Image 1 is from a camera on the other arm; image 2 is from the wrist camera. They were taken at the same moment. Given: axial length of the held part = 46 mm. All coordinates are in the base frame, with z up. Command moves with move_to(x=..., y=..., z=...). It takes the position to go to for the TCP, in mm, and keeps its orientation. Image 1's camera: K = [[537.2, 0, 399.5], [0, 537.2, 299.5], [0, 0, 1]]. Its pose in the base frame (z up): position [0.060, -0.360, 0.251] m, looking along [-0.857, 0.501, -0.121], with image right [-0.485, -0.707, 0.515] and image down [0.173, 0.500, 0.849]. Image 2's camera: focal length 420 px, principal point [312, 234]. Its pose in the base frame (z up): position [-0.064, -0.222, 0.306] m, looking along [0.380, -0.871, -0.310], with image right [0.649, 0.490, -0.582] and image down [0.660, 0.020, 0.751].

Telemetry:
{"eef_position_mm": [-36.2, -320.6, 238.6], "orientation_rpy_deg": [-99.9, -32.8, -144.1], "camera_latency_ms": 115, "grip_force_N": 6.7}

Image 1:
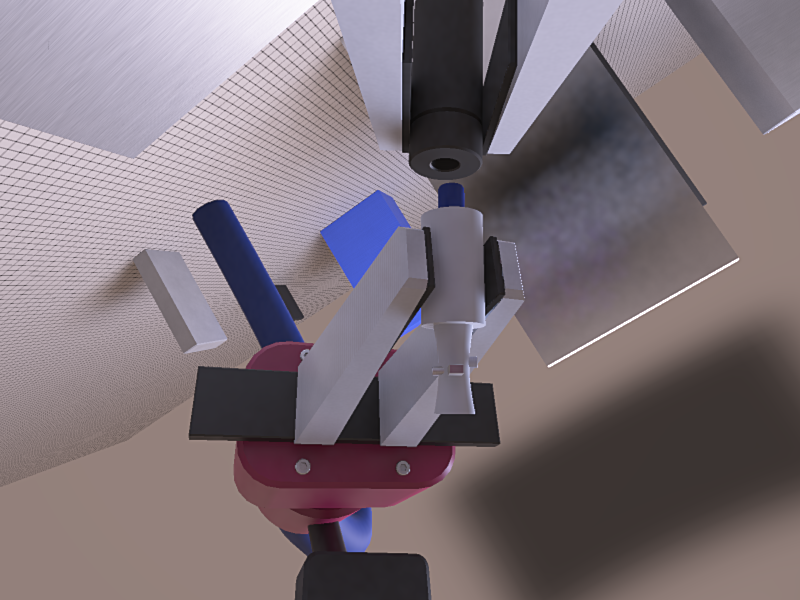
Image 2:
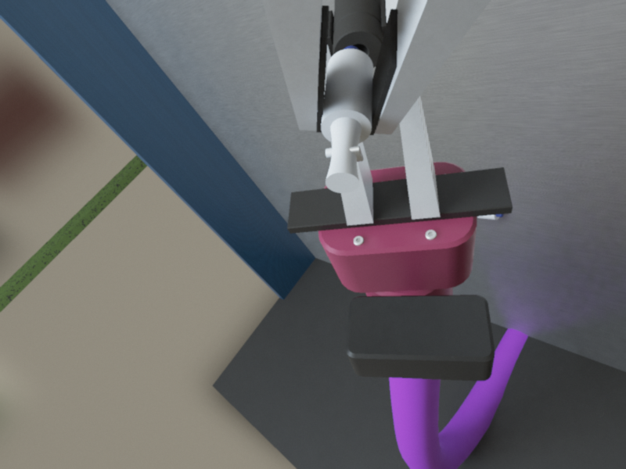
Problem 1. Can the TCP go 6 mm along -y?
move_to(x=-36.2, y=-326.6, z=238.6)
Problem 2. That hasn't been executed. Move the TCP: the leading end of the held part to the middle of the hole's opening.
move_to(x=-34.3, y=-322.8, z=234.7)
